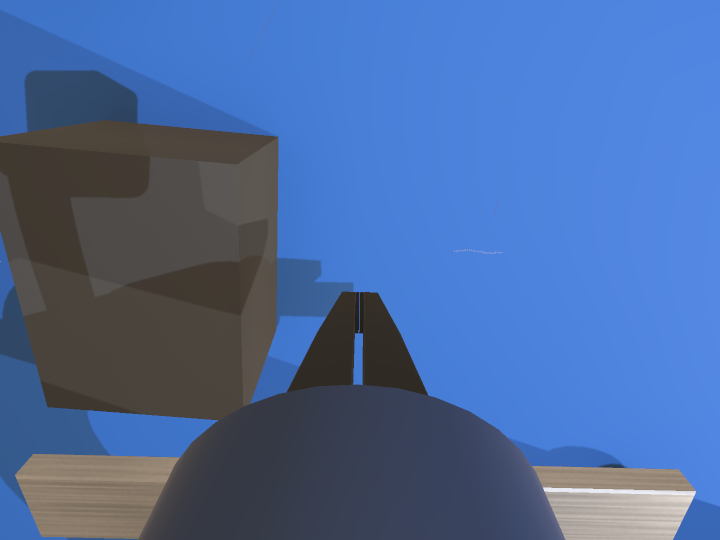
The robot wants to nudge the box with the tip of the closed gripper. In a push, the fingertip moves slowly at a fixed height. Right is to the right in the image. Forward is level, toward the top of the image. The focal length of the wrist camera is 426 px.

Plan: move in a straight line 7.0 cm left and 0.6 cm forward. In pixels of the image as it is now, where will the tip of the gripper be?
(181, 284)

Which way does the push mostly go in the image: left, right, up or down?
left

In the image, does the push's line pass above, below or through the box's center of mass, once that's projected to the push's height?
Through it

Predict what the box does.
It slides along with almost no turn.
